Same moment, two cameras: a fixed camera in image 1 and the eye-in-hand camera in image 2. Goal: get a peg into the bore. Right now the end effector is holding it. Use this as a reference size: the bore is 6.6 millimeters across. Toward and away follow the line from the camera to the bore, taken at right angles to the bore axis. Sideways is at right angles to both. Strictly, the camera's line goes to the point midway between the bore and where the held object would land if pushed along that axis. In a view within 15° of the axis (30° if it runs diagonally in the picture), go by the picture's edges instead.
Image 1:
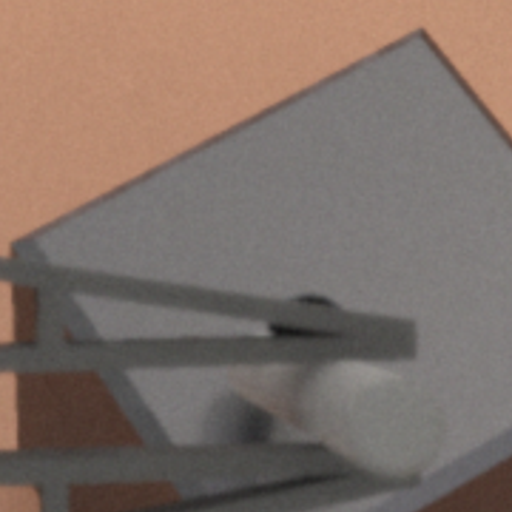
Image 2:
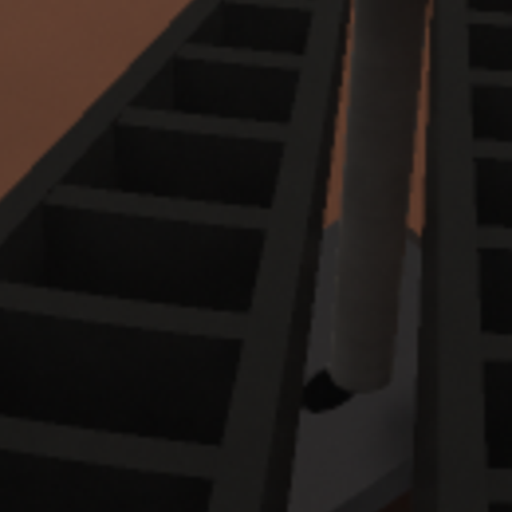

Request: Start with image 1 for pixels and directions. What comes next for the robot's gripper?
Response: Swing the peg's tail end 7° to the left and 28° further from the camera, pivoting on its lower end. Shift the peg 4 mm to the right and 6 mm further from the camera. Then slide it straight in.
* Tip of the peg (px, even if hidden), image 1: (260, 367)
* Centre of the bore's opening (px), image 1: (309, 329)
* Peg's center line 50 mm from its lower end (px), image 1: (346, 405)
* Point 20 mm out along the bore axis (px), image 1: (328, 213)
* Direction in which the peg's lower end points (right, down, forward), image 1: [-0.04, 0.05, 1.00]
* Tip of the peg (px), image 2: (360, 376)
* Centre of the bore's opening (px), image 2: (330, 386)
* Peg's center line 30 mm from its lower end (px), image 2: (383, 100)
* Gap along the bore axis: 4 mm
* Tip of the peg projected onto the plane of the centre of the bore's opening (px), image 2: (379, 404)
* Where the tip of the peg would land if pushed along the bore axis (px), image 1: (257, 387)
